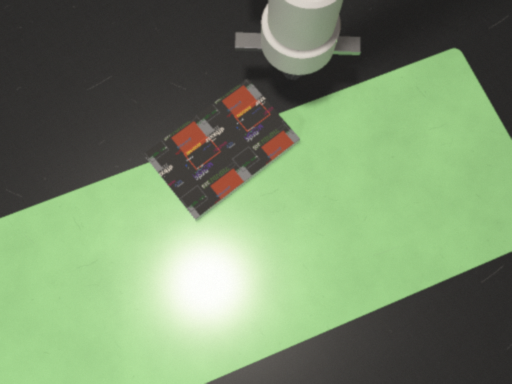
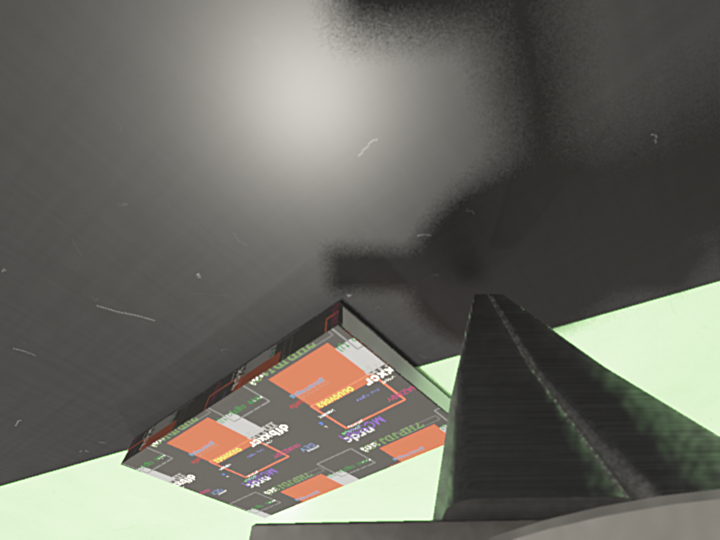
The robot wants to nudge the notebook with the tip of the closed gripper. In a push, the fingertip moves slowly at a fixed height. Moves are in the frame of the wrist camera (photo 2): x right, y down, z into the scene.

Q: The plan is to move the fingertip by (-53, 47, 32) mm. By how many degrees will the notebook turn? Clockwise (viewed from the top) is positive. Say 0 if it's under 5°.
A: 0
